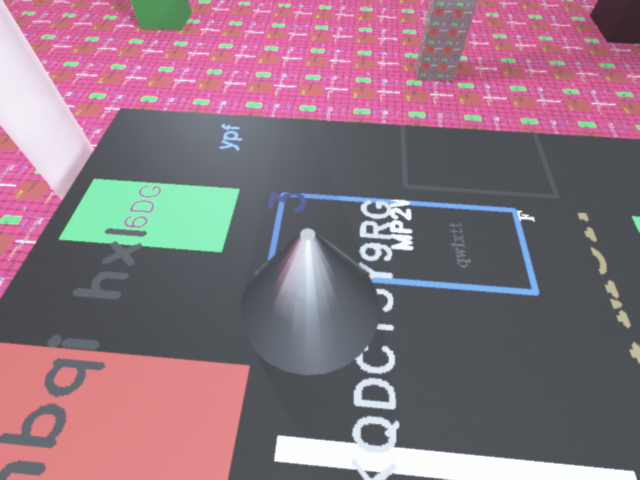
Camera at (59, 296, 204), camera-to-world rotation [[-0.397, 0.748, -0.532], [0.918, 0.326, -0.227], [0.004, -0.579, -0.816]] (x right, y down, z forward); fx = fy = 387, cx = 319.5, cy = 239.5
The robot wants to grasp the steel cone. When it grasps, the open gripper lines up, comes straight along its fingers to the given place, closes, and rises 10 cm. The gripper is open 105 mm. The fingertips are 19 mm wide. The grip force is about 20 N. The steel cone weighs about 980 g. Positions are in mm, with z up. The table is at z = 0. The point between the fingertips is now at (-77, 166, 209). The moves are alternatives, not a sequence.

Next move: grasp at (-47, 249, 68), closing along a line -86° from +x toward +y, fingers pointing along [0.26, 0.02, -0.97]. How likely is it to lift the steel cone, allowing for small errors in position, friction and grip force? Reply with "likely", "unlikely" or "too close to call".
unlikely

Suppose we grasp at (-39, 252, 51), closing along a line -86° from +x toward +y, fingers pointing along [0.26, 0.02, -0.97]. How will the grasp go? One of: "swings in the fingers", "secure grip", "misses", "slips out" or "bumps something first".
slips out
